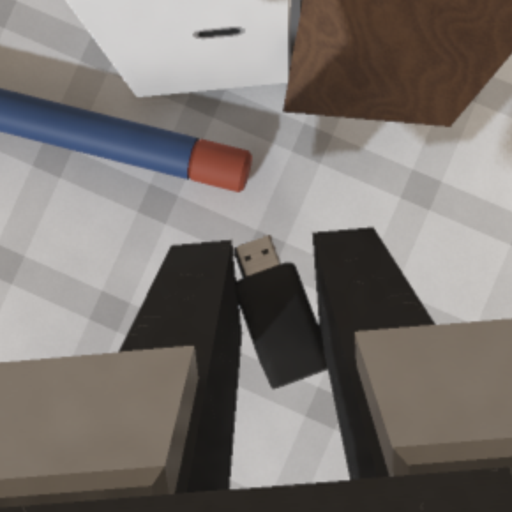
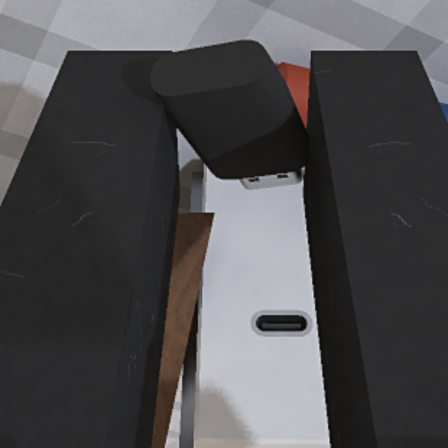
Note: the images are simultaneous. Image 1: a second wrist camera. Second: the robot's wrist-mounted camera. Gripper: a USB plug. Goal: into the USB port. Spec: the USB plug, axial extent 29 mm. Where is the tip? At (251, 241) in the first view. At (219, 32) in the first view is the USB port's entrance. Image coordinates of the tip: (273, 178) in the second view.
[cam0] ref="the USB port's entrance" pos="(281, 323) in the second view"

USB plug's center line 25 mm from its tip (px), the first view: (295, 360)
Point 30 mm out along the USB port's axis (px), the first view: (231, 179)
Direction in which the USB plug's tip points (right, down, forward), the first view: [-0.33, -0.90, 0.27]
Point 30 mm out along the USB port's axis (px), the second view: (290, 232)
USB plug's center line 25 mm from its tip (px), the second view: (218, 85)
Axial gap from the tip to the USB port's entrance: 42.9 mm
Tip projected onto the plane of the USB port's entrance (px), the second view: (264, 323)
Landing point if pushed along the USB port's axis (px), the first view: (233, 31)

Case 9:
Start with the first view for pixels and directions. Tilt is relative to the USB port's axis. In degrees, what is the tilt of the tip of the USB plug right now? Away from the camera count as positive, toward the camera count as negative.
+14°

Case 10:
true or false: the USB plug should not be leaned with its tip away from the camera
true

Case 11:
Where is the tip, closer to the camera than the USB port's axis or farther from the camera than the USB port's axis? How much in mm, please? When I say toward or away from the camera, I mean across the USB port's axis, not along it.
Closer, 0.1 mm

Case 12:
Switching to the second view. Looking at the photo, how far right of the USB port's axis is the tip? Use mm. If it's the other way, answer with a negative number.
-2.9

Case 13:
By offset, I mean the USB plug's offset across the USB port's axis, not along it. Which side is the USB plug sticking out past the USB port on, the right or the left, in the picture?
left
